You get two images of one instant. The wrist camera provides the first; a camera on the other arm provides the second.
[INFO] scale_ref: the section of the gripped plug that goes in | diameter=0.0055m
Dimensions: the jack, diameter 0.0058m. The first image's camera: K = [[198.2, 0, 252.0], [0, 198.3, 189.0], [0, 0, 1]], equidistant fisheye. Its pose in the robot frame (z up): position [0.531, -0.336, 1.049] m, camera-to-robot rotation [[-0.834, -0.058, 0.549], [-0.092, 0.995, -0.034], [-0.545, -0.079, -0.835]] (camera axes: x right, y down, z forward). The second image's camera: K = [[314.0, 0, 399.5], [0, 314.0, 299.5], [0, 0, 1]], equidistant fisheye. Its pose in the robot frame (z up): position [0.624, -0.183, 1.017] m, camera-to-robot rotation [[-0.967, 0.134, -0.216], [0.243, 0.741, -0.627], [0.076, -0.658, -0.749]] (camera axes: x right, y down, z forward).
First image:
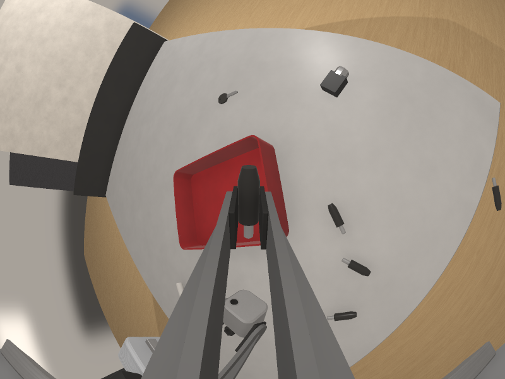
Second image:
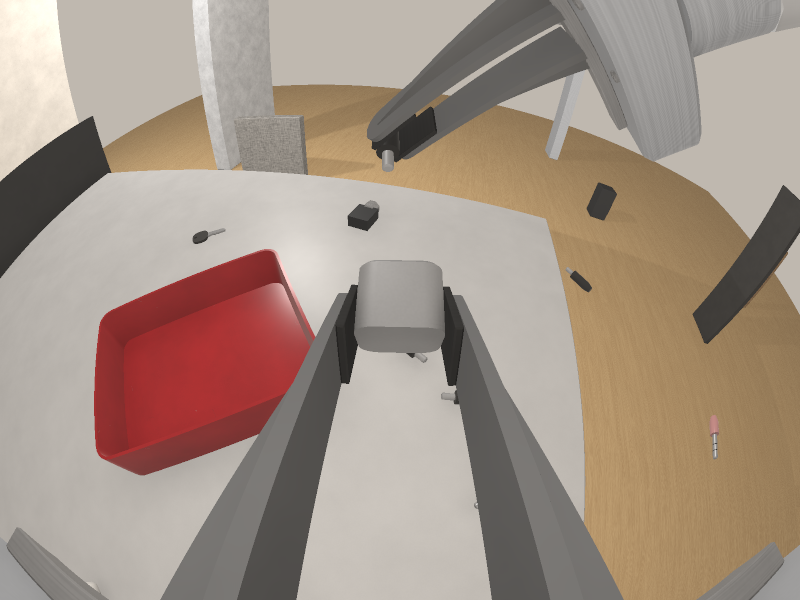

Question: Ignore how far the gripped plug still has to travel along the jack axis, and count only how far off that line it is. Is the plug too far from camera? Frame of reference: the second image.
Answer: Yes
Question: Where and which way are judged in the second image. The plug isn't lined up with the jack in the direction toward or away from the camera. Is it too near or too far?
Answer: Too far
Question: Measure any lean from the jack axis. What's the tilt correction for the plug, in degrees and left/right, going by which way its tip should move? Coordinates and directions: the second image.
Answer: 3° left
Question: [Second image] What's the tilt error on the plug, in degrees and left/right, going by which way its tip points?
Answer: 3° right
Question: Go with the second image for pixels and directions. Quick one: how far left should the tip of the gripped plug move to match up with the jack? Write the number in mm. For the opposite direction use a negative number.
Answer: +1.0
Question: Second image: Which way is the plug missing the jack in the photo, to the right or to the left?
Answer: It's missing it to the right.
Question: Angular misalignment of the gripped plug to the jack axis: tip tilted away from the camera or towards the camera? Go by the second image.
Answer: away
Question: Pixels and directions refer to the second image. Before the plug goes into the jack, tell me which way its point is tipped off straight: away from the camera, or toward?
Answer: Away
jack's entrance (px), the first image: (234, 301)
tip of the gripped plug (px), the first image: (248, 236)
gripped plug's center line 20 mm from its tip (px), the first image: (248, 205)
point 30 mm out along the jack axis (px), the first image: (237, 273)
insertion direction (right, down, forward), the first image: [-0.13, 0.94, 0.32]
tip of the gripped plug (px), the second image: (387, 169)
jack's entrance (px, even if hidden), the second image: (378, 271)
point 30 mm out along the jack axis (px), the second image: (383, 205)
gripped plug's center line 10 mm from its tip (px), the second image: (387, 154)
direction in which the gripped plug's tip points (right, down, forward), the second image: [0.02, 0.95, -0.31]
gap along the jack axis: 57.2 mm
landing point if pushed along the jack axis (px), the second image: (381, 277)
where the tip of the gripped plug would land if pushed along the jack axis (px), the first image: (238, 299)
